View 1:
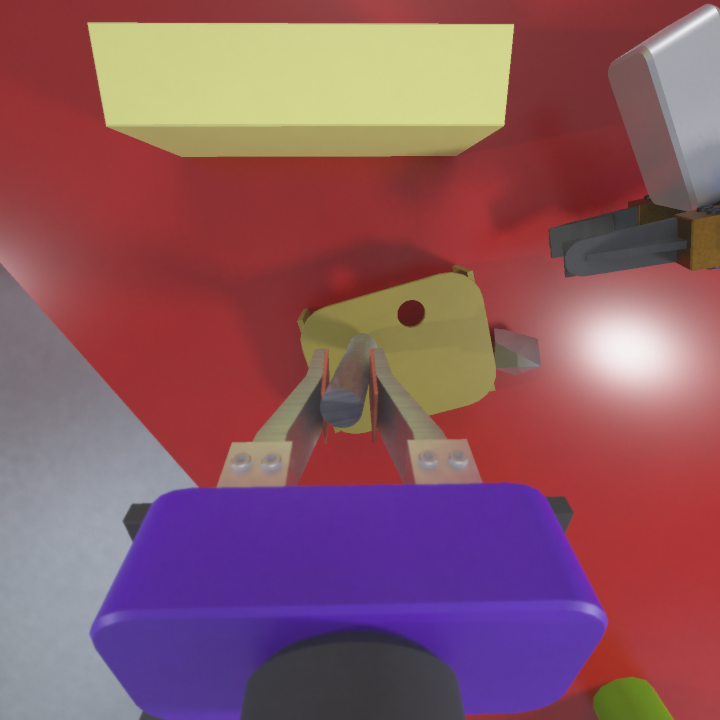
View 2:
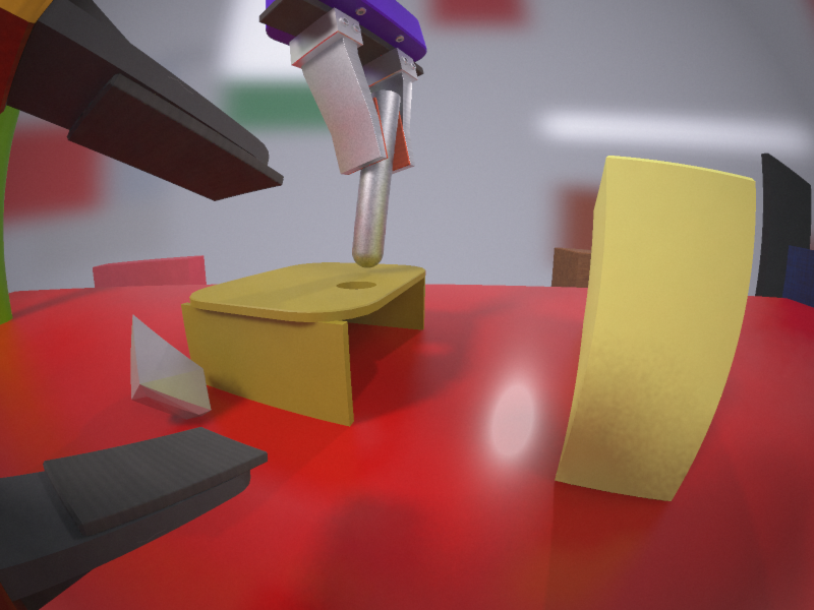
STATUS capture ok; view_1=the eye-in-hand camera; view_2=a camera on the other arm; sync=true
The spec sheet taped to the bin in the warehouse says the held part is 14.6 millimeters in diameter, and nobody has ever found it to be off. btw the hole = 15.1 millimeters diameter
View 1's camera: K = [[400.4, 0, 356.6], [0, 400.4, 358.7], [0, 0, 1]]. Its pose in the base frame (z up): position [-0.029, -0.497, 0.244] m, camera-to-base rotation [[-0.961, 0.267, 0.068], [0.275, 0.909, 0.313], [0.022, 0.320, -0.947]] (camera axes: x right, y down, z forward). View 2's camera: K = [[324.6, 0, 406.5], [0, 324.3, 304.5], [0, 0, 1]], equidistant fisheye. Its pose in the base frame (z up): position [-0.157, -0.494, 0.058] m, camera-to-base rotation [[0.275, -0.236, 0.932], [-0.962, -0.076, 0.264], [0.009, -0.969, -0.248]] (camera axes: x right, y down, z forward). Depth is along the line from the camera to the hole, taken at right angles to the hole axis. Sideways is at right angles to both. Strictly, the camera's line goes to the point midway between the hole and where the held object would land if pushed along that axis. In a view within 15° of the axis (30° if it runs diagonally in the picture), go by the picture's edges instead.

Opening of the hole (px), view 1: (411, 314)
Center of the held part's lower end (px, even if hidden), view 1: (364, 343)
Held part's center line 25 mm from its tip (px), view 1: (359, 357)
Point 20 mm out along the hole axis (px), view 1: (417, 322)
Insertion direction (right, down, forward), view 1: [-0.02, -0.32, 0.95]
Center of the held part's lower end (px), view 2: (366, 267)
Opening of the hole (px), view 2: (356, 285)
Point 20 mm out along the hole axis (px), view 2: (355, 231)
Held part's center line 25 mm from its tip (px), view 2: (371, 213)
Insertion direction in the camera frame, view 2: [-0.01, 0.97, 0.25]
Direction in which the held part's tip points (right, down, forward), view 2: [-0.10, 0.98, 0.15]
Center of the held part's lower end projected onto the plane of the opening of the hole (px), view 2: (366, 272)
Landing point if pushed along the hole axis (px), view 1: (364, 342)
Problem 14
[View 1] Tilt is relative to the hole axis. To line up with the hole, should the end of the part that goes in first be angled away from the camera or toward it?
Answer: toward
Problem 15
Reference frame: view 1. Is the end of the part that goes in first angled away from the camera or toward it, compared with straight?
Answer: away
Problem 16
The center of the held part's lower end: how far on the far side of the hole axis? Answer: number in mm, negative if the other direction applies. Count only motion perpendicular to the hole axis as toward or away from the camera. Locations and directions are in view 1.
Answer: 5.3
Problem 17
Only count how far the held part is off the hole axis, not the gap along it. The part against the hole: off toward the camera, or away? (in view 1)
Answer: away
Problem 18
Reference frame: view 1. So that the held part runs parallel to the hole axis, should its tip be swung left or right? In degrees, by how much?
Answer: 6° left
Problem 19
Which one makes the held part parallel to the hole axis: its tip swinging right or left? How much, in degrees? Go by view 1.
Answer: 6° left
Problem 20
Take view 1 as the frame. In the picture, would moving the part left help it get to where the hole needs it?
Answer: No
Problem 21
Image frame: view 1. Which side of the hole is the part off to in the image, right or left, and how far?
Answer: Left, 29.2 mm
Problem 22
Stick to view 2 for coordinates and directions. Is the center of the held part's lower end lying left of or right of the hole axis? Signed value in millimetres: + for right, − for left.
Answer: 4.2
